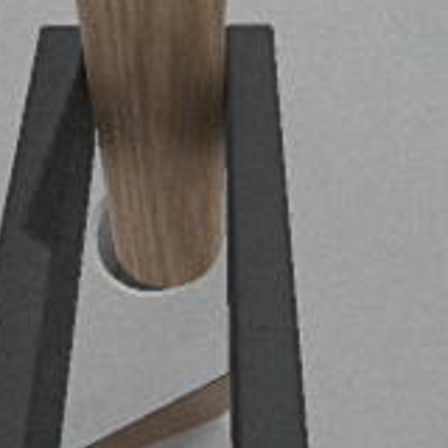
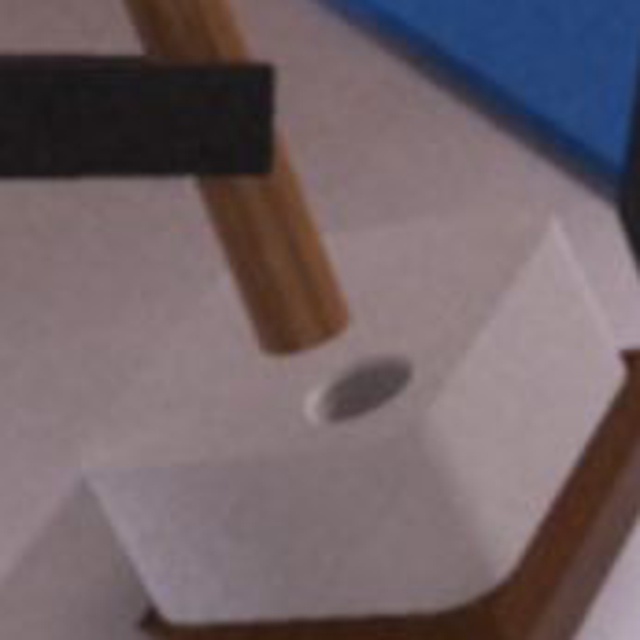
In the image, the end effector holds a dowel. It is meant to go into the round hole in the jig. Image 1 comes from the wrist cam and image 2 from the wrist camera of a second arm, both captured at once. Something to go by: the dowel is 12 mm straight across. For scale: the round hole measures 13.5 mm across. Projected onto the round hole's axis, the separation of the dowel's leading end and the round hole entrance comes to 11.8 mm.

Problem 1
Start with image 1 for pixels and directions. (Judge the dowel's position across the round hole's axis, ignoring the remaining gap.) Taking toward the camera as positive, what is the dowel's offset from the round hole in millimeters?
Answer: 4 mm
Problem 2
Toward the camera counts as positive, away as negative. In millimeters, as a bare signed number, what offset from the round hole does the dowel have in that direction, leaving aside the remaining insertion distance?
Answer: 4
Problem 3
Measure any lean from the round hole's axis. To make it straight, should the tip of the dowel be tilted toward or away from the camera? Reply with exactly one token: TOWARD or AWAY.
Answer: AWAY
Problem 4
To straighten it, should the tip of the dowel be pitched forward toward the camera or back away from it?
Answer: The tip should be pitched back away from the camera.
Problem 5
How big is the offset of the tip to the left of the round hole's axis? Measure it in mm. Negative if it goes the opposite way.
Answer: -2
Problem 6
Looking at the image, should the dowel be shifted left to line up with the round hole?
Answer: Yes
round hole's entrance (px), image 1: [151, 234]
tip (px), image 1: [168, 236]
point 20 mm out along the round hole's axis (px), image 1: [145, 174]
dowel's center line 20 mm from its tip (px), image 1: [162, 152]
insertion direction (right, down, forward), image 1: [0.00, 0.44, 0.90]
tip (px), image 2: [305, 332]
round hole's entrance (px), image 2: [358, 388]
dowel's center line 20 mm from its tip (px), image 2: [251, 192]
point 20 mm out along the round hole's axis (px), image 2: [293, 259]
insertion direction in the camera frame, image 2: [0.45, 0.86, 0.25]
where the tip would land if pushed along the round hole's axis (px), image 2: [344, 409]
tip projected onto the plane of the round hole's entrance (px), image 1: [170, 268]
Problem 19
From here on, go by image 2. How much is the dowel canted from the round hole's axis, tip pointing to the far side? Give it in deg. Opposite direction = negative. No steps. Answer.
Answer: -3
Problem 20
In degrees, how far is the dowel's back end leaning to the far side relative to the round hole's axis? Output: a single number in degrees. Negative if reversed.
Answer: 3
